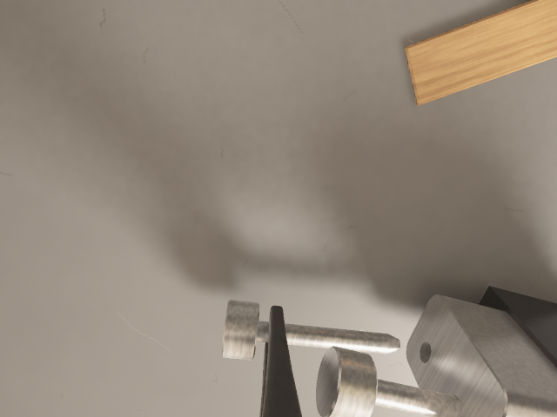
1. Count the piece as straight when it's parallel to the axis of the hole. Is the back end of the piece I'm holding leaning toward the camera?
No.

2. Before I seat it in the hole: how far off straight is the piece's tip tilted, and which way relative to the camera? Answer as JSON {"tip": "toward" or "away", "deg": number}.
{"tip": "toward", "deg": 5}

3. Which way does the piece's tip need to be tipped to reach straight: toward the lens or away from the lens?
Away from the lens, by 5°.

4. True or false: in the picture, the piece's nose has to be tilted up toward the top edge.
False

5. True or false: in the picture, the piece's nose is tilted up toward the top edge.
True

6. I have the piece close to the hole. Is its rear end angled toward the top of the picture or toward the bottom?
Bottom

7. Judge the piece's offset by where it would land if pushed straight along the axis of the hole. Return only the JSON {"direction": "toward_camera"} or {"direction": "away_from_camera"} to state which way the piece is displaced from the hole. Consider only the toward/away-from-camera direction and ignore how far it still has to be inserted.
{"direction": "away_from_camera"}

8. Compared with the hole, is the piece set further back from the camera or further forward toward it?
Further back

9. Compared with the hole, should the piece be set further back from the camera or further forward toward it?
Further forward
